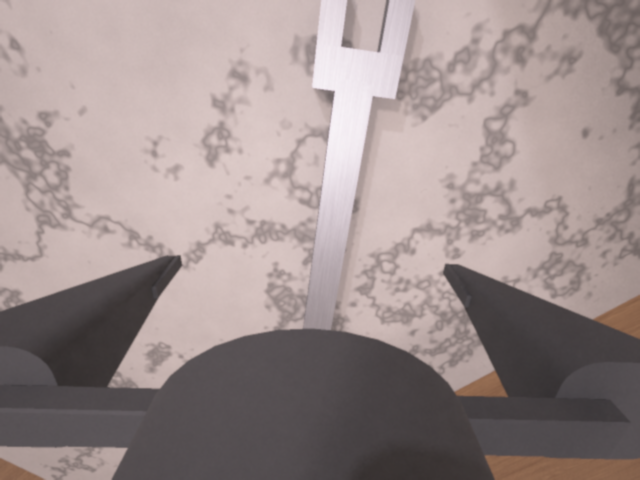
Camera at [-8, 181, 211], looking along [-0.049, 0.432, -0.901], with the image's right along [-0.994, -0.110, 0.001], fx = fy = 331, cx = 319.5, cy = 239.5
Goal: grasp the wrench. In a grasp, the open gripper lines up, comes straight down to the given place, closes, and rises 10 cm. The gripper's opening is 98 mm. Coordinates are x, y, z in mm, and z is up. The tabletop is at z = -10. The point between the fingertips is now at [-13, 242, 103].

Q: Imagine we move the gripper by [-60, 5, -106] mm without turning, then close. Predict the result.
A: A finger hits the wrench on the way in.

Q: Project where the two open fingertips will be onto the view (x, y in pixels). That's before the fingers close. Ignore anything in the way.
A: [330, 198] and [474, 203]
